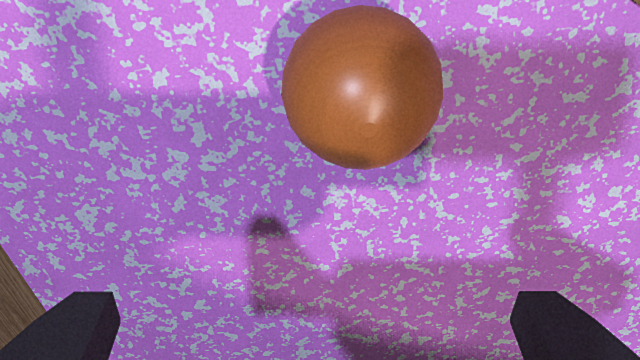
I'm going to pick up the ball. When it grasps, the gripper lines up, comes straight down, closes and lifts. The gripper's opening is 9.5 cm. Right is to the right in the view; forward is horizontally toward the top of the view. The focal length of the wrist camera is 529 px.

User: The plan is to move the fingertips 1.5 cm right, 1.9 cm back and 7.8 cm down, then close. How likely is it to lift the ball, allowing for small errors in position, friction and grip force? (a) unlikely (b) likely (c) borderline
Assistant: a
